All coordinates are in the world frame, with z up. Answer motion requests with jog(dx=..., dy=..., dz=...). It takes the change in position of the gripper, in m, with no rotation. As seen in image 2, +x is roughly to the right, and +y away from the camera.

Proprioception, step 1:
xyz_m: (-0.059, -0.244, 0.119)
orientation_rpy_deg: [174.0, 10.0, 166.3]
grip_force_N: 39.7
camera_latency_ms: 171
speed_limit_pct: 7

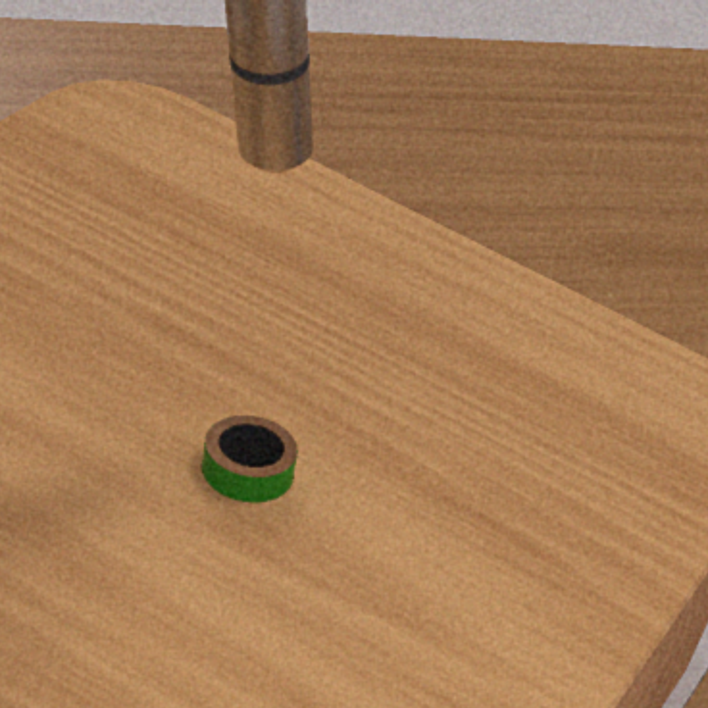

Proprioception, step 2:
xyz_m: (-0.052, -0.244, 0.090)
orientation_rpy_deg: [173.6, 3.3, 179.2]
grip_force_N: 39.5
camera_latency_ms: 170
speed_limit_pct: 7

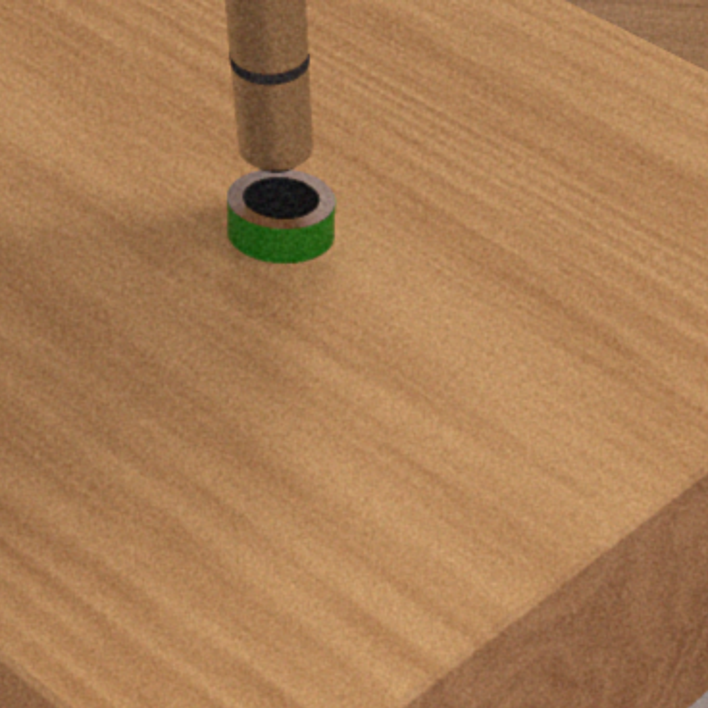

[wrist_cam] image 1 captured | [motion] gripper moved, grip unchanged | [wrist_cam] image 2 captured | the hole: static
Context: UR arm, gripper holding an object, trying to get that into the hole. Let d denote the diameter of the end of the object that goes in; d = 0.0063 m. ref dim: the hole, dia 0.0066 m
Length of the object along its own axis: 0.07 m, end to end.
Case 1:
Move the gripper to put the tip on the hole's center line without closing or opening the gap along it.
jog(dx=0.000, dy=-0.002, dz=0.000)
